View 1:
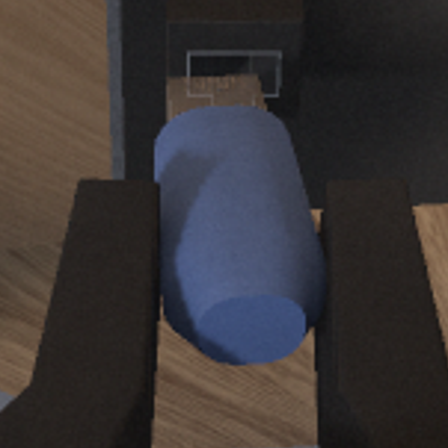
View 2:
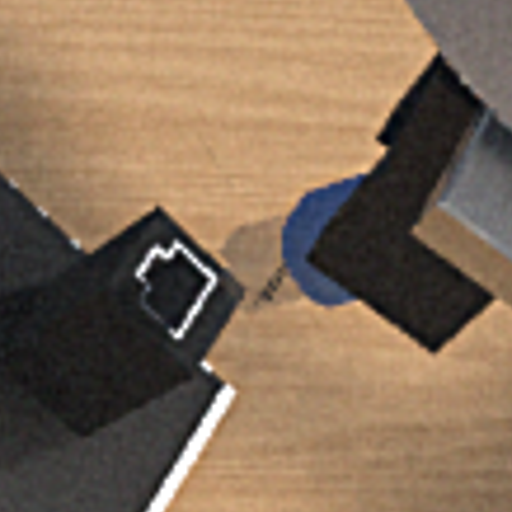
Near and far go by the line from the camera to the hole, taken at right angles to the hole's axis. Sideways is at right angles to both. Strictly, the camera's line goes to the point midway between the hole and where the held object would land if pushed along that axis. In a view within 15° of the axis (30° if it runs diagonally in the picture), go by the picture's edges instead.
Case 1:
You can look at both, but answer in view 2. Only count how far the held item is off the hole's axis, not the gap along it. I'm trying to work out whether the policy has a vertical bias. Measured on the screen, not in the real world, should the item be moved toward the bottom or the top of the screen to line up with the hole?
Top
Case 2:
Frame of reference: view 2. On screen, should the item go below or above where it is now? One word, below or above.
above
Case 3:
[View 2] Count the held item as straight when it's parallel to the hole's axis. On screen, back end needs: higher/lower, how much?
Higher, 10°
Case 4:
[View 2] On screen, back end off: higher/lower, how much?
Lower, 10°
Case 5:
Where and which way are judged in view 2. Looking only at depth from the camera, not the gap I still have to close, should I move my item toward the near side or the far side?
Toward the near side.
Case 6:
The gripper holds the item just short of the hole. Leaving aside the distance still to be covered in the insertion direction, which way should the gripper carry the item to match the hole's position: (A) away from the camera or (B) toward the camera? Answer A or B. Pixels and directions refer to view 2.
B
